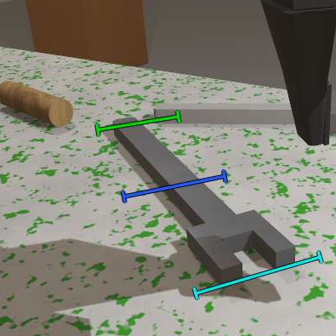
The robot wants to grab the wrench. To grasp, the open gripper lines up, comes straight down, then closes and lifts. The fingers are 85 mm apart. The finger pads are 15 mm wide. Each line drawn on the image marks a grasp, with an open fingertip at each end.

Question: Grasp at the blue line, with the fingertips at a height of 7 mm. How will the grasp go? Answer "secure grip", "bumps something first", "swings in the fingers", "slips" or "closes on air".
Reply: secure grip
